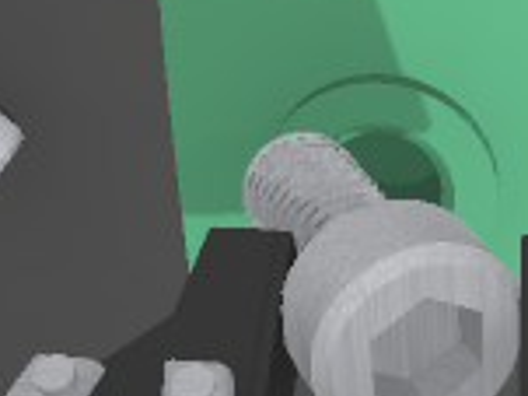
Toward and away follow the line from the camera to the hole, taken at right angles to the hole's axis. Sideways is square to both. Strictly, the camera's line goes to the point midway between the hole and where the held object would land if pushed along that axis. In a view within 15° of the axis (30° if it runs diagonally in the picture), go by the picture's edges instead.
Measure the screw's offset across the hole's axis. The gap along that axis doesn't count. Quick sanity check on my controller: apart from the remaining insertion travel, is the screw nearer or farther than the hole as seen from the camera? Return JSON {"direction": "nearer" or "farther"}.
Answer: {"direction": "nearer"}

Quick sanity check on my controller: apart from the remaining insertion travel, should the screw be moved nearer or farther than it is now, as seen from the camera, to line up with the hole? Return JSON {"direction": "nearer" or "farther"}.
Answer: {"direction": "farther"}

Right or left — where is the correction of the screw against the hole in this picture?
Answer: Right

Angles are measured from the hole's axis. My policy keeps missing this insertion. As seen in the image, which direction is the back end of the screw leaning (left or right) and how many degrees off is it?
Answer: Right, 27 degrees

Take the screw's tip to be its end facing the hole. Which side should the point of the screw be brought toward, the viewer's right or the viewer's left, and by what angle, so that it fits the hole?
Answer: The viewer's right, 27°

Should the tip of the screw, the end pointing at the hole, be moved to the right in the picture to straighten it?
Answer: Yes
